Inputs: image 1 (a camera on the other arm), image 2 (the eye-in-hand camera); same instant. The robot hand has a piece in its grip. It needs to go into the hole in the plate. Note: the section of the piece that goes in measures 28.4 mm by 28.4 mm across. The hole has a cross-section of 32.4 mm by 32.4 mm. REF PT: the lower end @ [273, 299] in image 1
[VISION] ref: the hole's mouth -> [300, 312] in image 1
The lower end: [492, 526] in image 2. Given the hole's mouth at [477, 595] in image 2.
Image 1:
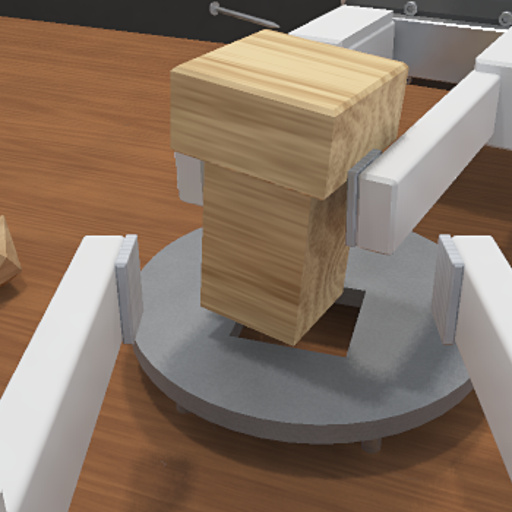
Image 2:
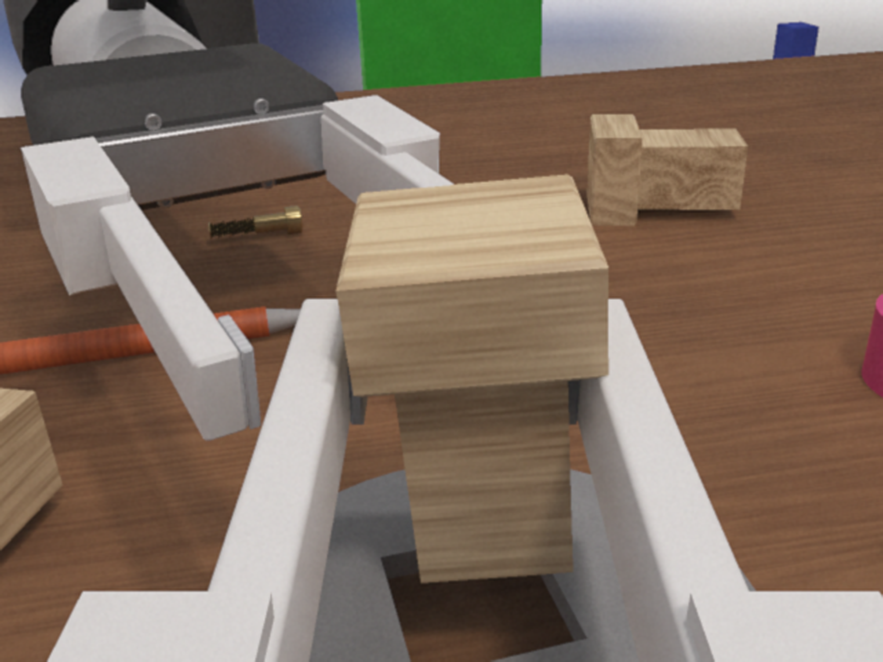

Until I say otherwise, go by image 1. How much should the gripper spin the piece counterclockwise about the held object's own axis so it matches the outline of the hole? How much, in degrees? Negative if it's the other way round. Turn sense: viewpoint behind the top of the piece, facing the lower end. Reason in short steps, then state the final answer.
Across its lower end, its midline runs from [229, 281] to [319, 318]
Matched to the hole, that would run from [223, 288] to [324, 310]
So it's rolled about 15° clockwise
Answer: 15

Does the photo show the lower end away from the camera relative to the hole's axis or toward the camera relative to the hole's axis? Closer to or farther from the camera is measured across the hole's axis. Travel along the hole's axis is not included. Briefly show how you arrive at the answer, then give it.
Image 1: lower end at [273, 299], hole at [300, 312]
Image 2: lower end at [492, 526], hole at [477, 595]
Let g be the gap along the axis, d the offset away from image 1's camera, and s the offset to the right in image 1
s ≈ -7.8 mm
In image 1 it looks 3.1 mm out along the axis: 0.81 g + 0.59 d + 0.01 s = 3.1
In image 2 it looks 13.3 mm out along the axis: 0.71 g - 0.61 d - 0.34 s = 13.3
Solving: g = 9.0 mm, d = -7.0 mm
Answer: toward

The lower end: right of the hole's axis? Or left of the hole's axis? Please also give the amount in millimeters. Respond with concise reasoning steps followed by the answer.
Lower end at [273, 299], hole at [300, 312]
Gap along the axis ≈ 9.0 mm
Pushed straight in, it lands at [272, 325]
Its miss has a component of 27.6 px left
Scale that way ≈ 3.55 px/mm
Offset = 27.6 / 3.55 = 7.8 mm
Answer: 7.8 mm left

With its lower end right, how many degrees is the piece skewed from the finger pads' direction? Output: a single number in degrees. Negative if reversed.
-5

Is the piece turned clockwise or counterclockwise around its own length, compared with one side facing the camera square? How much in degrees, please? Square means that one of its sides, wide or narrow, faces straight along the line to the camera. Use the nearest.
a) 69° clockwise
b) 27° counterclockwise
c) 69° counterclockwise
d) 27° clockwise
d

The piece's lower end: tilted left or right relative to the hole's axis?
left

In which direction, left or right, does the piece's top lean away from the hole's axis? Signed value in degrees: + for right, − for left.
3
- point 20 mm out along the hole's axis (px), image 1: [303, 252]
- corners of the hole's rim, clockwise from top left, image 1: [261, 273], [366, 290], [345, 357], [229, 335]
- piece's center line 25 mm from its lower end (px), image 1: [280, 219]
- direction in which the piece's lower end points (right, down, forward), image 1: [-0.07, 0.84, 0.55]
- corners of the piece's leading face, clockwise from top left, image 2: [423, 486], [555, 476], [573, 572], [421, 582]
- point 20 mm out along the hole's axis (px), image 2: [475, 514]
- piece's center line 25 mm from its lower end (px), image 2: [484, 423]
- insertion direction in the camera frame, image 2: [0.04, 0.89, 0.46]
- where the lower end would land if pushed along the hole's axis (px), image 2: [493, 560]

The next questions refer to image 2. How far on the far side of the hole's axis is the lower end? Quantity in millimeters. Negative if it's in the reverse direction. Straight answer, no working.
9.9

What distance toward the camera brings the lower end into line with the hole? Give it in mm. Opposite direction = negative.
9.9

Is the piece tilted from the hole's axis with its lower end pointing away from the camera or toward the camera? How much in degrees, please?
1° away
